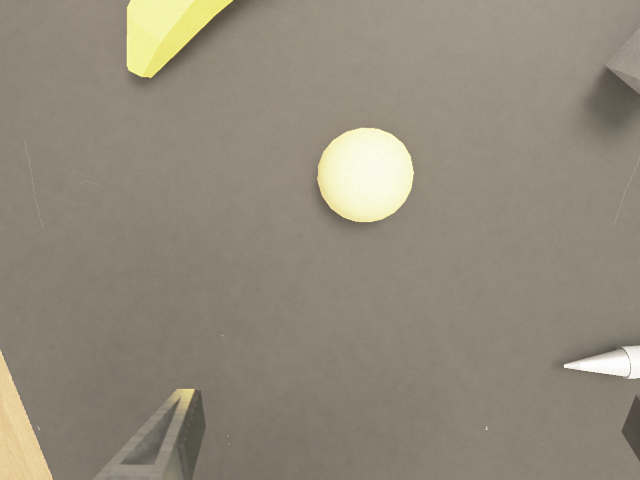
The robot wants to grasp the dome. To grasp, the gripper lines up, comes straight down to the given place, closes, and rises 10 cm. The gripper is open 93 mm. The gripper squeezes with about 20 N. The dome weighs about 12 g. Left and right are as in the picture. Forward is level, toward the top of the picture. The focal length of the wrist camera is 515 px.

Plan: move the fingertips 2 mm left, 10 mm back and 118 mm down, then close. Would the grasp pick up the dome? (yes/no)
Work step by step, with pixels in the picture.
Open fingertips: (260, 215) and (476, 217)
Their height above the table: 14 mm
Way in: clear.
The fingers overlap it by 5 mm from their tips.
They meet a corner or a slope.
That's too steep for friction to hold.
Answer: no

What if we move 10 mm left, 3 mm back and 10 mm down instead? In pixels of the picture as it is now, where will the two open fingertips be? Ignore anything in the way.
(172, 384) and (561, 388)

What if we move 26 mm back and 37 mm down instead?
(238, 376) and (541, 379)

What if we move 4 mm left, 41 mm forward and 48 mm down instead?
(211, 157) and (565, 159)

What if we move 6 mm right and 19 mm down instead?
(243, 350) and (612, 354)

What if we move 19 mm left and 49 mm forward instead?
(66, 207) and (597, 210)

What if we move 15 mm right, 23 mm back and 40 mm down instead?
(286, 361) and (587, 364)
